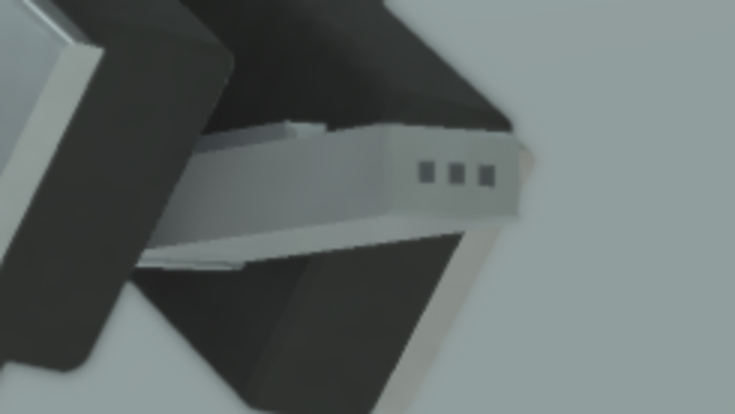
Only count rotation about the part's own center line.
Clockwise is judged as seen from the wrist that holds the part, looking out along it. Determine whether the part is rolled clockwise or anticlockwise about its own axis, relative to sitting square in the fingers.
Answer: clockwise

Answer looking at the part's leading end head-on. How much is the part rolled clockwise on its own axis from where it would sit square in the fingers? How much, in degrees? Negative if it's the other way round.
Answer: -7.2
